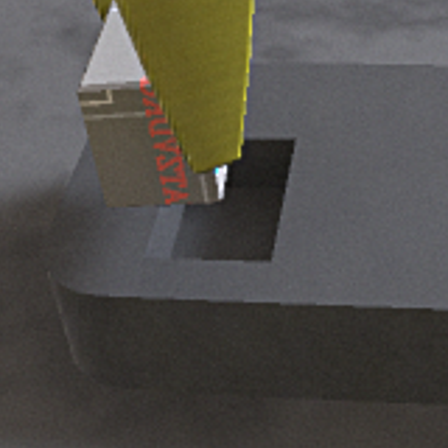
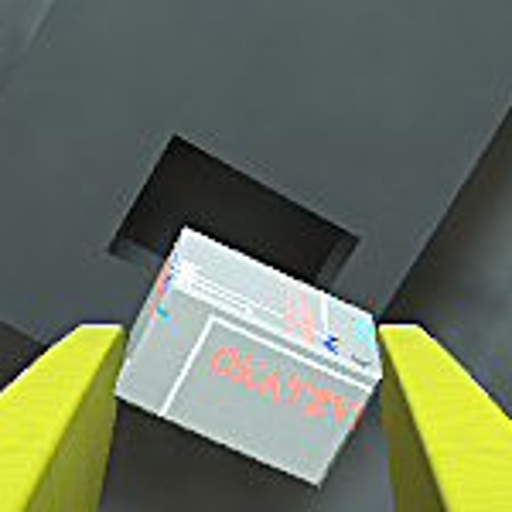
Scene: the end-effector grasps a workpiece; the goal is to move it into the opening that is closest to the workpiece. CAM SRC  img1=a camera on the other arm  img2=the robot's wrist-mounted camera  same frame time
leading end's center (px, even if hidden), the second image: (250, 323)
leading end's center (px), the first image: (177, 150)

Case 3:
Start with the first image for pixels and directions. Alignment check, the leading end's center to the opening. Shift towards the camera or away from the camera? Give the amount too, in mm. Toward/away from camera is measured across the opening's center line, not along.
3.7 mm away

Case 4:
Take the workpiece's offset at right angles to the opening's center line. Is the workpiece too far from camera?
No
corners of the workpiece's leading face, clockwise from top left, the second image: (186, 231), (364, 315), (311, 409), (137, 329)

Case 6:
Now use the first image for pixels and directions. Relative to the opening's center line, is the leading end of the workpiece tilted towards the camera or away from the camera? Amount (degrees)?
2° towards

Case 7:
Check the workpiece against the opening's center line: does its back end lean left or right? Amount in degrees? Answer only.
2° left

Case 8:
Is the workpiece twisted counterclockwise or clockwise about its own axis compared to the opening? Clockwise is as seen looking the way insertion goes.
counterclockwise

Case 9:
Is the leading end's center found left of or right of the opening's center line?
left
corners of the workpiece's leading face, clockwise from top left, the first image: (142, 105), (236, 99), (217, 202), (112, 207)
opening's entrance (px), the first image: (223, 195)
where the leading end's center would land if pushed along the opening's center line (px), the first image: (188, 216)

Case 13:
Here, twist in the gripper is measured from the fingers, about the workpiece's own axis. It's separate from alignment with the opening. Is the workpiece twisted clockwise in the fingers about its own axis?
yes
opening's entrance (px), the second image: (233, 245)
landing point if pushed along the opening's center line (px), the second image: (248, 291)
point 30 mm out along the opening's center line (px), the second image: (234, 320)
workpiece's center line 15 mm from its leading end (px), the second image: (248, 369)
